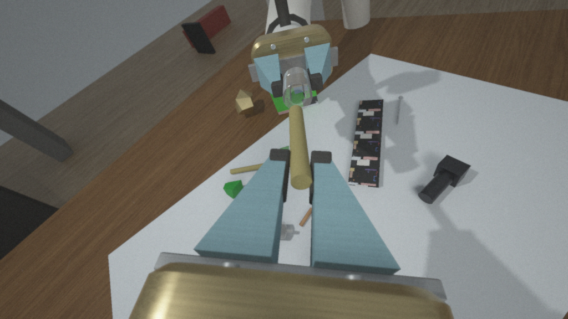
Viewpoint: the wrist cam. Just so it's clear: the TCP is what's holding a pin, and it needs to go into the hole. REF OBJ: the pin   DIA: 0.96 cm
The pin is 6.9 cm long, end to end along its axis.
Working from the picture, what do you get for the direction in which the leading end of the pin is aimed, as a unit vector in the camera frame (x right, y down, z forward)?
[0.01, -0.63, 0.78]
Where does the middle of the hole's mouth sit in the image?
[297, 97]
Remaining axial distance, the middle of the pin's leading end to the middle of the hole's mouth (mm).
24 mm
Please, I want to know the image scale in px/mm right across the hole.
1.3
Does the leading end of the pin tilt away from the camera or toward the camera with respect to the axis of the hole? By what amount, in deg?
away, 3°
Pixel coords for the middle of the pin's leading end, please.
[295, 111]
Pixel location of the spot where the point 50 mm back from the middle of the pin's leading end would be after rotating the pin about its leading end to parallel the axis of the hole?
[298, 160]
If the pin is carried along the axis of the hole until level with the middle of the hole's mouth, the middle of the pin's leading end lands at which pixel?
[294, 95]
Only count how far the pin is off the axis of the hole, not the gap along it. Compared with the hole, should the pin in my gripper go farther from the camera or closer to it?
It should go farther from the camera.
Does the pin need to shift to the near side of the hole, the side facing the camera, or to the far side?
far
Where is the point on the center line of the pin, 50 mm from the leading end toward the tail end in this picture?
[299, 155]
